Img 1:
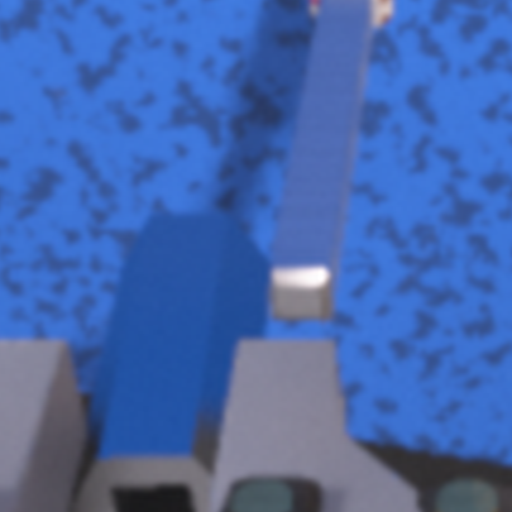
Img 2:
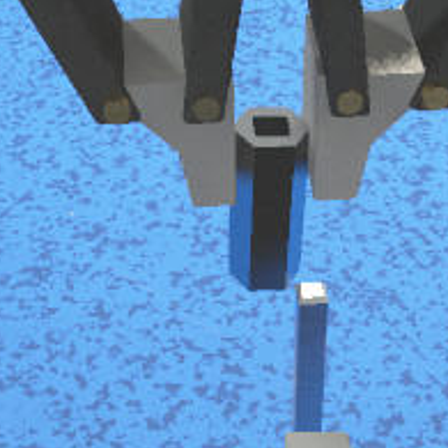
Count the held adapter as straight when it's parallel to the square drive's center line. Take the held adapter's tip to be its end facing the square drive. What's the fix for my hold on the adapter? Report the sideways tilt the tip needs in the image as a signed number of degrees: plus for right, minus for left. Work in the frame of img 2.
2.4°

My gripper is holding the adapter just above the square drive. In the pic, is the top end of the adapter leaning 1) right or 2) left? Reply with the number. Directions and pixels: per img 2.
1

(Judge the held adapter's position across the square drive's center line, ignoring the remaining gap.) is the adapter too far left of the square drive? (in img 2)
yes

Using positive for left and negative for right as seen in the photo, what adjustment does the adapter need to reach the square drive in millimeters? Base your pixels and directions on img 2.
-10.0 mm

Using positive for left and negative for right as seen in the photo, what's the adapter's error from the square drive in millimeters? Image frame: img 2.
+10.0 mm

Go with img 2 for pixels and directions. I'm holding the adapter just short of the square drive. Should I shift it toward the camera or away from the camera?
I should shift it toward the camera.

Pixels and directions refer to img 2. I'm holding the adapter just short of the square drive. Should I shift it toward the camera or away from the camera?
I should shift it toward the camera.

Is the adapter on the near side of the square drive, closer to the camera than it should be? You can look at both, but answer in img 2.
No
